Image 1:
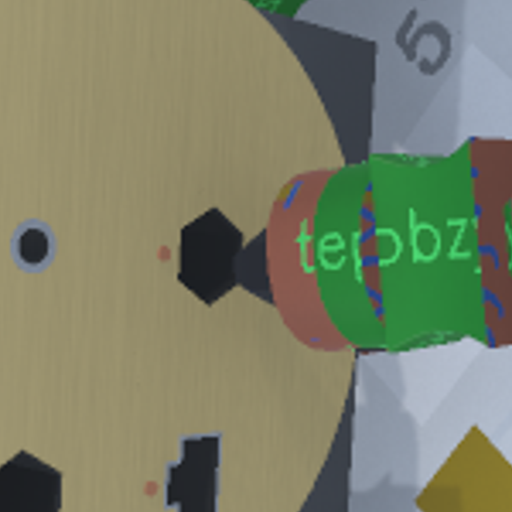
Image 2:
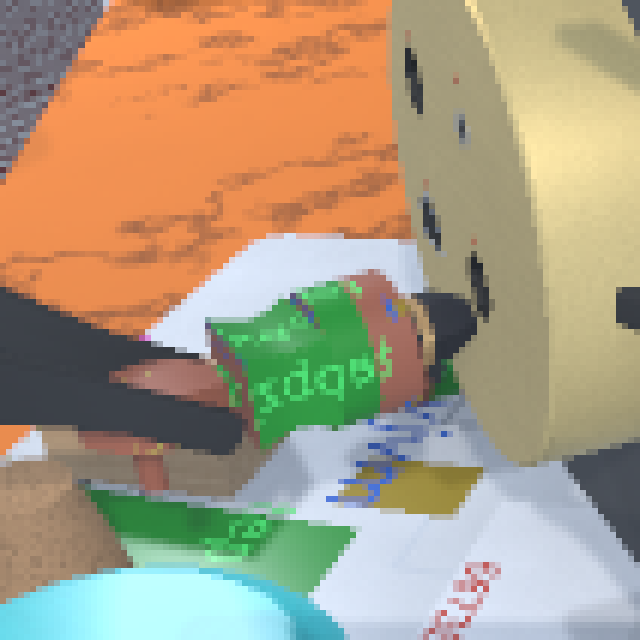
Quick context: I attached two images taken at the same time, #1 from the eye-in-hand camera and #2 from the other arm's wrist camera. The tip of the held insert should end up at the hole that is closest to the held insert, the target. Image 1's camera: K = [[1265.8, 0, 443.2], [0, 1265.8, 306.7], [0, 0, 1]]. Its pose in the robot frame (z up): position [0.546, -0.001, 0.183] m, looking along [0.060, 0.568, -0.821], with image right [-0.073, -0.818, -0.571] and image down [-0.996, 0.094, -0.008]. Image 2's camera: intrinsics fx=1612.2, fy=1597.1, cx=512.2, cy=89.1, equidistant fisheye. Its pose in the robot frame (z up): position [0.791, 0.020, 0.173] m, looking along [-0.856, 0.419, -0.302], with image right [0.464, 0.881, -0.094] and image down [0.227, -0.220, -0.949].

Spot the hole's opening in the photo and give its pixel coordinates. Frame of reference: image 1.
(211, 256)
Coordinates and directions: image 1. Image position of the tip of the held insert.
(249, 268)
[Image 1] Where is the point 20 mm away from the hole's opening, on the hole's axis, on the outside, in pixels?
(325, 264)
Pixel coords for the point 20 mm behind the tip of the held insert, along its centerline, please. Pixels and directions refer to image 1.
(365, 256)
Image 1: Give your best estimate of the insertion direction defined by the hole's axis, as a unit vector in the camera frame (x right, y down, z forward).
[-0.82, -0.07, 0.57]
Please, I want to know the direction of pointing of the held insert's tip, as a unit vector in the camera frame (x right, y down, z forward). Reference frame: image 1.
[-0.83, 0.06, 0.56]
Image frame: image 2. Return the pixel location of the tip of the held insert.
(469, 315)
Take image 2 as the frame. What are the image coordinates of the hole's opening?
(479, 287)
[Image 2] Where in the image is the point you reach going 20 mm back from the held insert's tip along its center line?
(359, 347)
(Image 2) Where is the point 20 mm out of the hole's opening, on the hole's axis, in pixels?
(364, 312)
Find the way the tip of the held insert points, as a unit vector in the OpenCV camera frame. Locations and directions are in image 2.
[0.89, -0.22, 0.39]
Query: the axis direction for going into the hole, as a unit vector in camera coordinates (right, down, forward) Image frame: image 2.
[0.95, -0.18, 0.27]
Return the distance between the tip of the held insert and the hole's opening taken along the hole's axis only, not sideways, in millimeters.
2 mm
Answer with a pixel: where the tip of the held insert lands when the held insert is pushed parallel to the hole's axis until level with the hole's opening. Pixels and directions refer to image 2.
(480, 312)
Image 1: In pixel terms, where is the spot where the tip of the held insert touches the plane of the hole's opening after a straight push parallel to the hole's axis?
(239, 268)
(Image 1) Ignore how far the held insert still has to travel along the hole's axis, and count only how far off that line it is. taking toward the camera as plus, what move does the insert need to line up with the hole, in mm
+5 mm
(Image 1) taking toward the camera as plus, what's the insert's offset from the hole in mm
-5 mm
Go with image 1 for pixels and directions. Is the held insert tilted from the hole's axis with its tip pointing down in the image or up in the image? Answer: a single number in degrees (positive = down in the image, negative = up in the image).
8
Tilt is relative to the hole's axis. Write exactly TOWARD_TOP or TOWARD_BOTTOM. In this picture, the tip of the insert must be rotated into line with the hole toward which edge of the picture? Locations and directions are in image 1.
TOWARD_TOP
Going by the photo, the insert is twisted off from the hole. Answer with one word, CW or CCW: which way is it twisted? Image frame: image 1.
CCW
